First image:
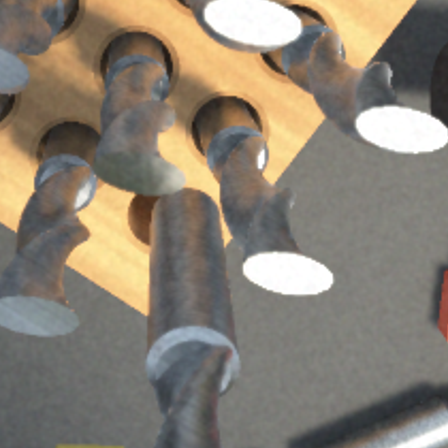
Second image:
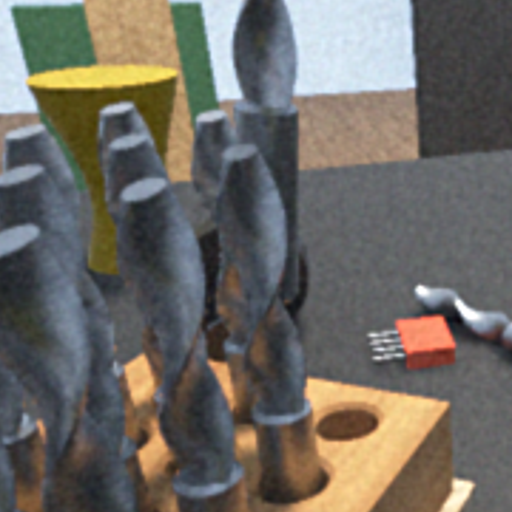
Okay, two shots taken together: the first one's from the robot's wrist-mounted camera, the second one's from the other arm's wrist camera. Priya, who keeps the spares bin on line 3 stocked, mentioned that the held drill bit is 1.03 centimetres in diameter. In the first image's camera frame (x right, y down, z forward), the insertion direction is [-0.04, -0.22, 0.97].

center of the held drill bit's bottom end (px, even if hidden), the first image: (185, 215)
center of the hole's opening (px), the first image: (162, 218)
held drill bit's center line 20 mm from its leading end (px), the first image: (189, 289)
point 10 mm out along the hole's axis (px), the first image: (164, 238)
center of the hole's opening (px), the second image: (346, 420)
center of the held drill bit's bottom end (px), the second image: (269, 296)
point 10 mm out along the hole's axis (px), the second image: (341, 378)
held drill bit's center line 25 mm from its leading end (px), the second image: (267, 167)
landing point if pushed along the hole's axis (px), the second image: (289, 423)
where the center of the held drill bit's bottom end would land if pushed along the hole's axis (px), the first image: (175, 159)
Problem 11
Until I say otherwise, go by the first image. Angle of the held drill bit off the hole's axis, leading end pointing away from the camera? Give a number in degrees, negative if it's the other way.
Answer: -6
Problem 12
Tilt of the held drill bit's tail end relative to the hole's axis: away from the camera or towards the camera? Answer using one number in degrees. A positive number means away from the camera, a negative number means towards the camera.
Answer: +6
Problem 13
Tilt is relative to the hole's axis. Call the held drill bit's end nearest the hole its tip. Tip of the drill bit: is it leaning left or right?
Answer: Right.
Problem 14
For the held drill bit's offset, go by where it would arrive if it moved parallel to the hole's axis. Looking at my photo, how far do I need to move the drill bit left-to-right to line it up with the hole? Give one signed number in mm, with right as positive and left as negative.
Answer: -3.9 mm
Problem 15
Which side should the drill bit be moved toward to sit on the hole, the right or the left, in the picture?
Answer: left
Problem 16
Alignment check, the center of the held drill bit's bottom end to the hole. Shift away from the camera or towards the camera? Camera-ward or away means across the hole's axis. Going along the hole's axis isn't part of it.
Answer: away
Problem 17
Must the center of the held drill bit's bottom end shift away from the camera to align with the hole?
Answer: yes
